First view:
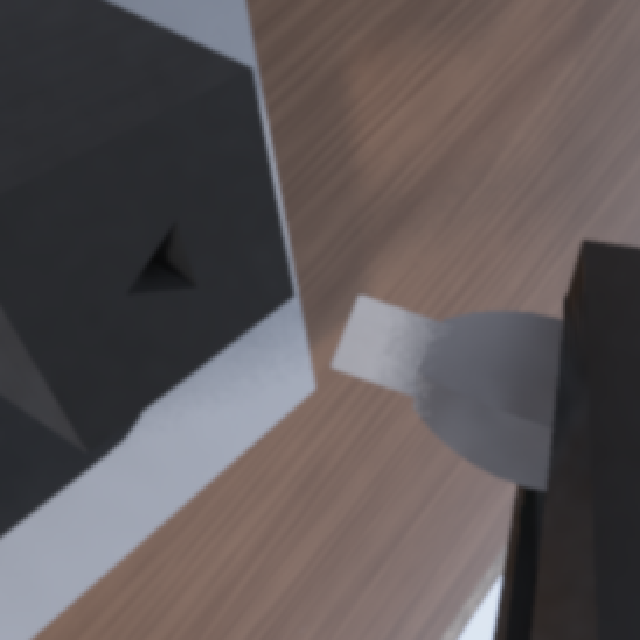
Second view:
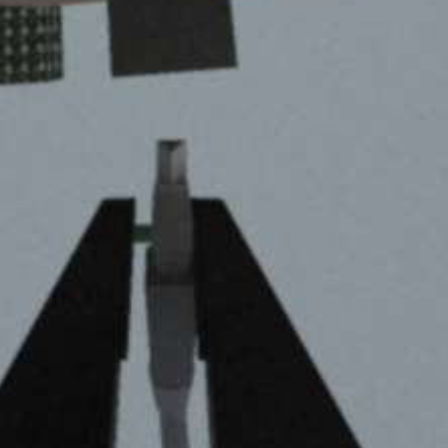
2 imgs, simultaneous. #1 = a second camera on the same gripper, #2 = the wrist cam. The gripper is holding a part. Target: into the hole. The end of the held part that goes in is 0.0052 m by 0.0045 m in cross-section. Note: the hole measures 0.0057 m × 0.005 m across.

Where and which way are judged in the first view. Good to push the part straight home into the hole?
Not yet. Swing the part's rear end 10° toward the bottom of the picture and 13° nearer to the camera, pivoting on its tip. Shift the part 2.0 mm toward the bottom of the picture and 3.0 mm nearer to the camera. Then guide it straight in.
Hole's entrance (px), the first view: (167, 267)
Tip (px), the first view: (349, 336)
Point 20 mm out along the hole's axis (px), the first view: (410, 406)
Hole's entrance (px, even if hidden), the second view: (173, 68)
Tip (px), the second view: (171, 144)
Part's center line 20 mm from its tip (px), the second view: (171, 259)
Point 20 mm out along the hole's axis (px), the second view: (184, 198)
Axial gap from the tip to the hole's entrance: 12.4 mm
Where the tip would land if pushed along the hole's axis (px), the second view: (165, 68)
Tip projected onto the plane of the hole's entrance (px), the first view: (210, 259)
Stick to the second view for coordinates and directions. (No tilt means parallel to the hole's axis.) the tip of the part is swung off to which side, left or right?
right
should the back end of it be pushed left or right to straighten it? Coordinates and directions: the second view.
right
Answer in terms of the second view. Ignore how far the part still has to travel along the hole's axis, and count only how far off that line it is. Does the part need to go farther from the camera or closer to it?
Closer to the camera, by 3.3 mm.
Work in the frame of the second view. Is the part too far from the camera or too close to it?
Too far from the camera, by 3.3 mm.
